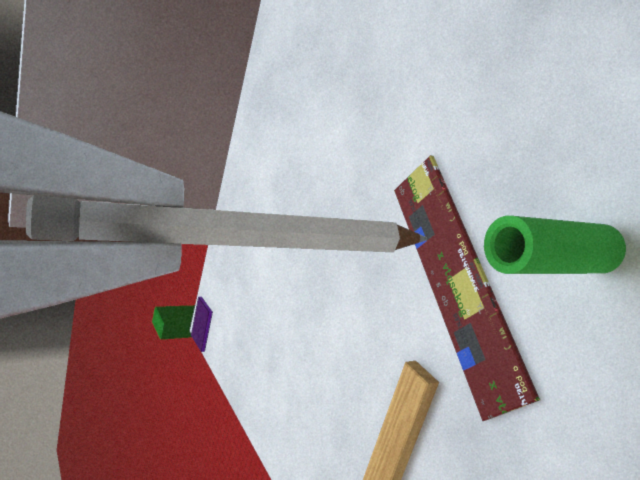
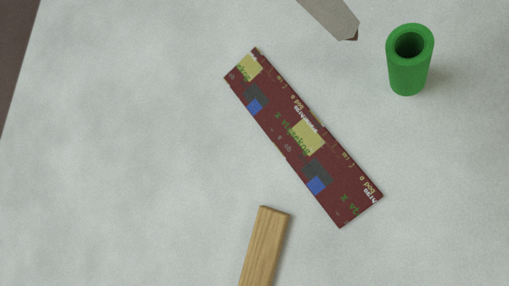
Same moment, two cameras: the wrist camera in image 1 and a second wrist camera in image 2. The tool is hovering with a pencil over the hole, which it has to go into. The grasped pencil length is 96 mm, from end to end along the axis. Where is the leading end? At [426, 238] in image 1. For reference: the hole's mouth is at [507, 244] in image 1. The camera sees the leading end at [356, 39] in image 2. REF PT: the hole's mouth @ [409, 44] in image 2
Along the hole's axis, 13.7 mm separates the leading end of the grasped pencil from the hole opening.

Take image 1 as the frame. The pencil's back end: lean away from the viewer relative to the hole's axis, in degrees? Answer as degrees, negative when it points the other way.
10
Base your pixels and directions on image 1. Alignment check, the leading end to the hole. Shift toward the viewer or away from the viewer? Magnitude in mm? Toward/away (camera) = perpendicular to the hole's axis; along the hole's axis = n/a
Toward, 16 mm
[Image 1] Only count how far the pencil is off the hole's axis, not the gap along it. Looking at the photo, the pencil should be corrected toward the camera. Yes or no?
Yes
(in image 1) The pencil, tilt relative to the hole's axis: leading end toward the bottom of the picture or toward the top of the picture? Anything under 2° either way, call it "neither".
neither
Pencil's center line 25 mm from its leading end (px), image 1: [343, 234]
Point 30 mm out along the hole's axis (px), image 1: [424, 240]
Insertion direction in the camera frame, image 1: [0.83, 0.03, 0.56]
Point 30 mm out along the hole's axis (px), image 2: [411, 2]
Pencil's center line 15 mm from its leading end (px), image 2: [340, 21]
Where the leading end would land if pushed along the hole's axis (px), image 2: [361, 54]
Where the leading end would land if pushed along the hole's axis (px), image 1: [460, 240]
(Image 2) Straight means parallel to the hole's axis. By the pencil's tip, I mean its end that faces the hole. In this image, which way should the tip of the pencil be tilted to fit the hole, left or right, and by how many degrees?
Left, 10 degrees
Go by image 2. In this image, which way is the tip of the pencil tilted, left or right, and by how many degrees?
Right, 10 degrees
